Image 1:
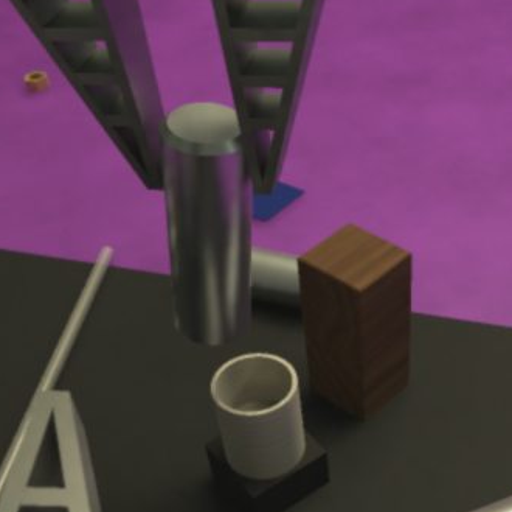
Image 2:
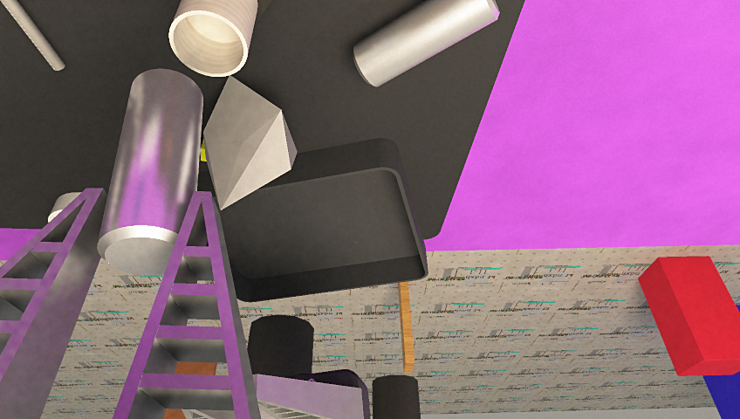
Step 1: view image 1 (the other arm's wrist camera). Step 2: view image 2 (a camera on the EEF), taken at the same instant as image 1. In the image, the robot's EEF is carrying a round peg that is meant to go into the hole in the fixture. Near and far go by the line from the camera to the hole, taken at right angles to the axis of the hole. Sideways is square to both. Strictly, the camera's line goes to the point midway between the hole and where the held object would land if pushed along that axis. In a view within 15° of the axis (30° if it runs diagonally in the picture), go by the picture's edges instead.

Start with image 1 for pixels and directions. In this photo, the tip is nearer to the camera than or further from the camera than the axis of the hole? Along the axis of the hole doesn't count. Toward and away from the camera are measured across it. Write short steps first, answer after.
Image 1: tip at (212,323), hole at (254,383)
Image 2: tip at (168,93), hole at (208,45)
Let g be the gap along the axis, d the offset away from image 1's camera, and s the offset to the right in image 1
s ≈ -9.1 mm
In image 1 it looks 19.8 mm out along the axis: 0.71 g + 0.7 d + 0.02 s = 19.8
In image 2 it looks 19.7 mm out along the axis: 0.61 g - 0.49 d - 0.63 s = 19.7
Solving: g = 25.3 mm, d = 2.9 mm
Final answer: Further
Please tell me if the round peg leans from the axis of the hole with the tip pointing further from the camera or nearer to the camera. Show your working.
Tip at (212,323)
50 mm back along its center line: (208,179)
If it were straight, that would be at (182,176)
The difference has a component of 5.7 px nearer to the camera
At about 2.07 px/mm, that's 5.7 / 2.07 = 2.8 mm
Its rear end leans asin(2.8 / 50) = 3° that way, so its tip points further from the camera
Final answer: Further
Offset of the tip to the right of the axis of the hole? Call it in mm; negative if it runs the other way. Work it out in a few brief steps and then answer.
Tip at (212,323), hole at (254,383)
Gap along the axis ≈ 25.3 mm
Pushed straight in, it lands at (225,382)
Its miss has a component of 28.3 px to the left
Scale that way ≈ 3.09 px/mm
Offset = 28.3 / 3.09 = 9.2 mm
Final answer: -9.2
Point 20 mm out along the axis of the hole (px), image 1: (246,337)
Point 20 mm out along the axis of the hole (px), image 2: (198,80)
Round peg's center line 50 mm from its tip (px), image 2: (152,208)
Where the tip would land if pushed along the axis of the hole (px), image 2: (184,48)
